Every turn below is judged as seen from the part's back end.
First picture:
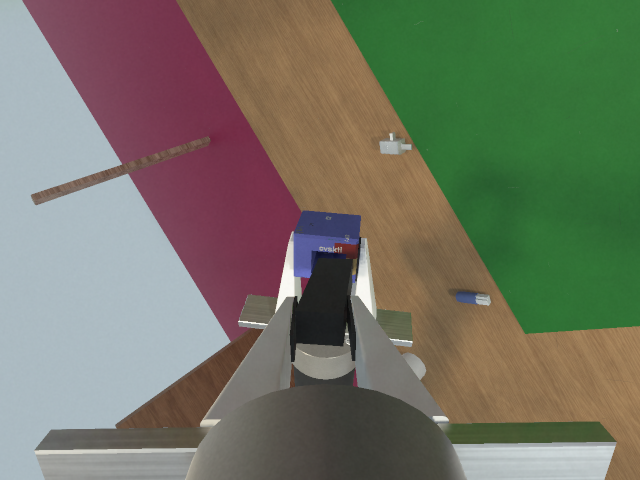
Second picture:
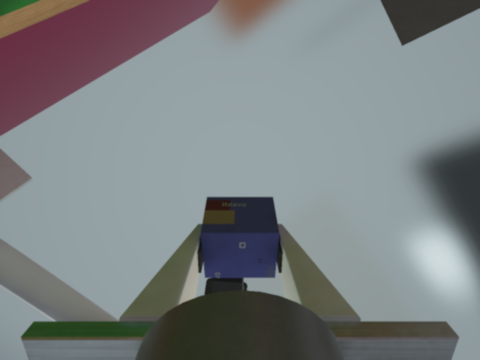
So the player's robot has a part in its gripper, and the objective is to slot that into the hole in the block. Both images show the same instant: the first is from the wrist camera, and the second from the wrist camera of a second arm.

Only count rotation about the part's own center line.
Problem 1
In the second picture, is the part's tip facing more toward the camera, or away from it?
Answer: Toward
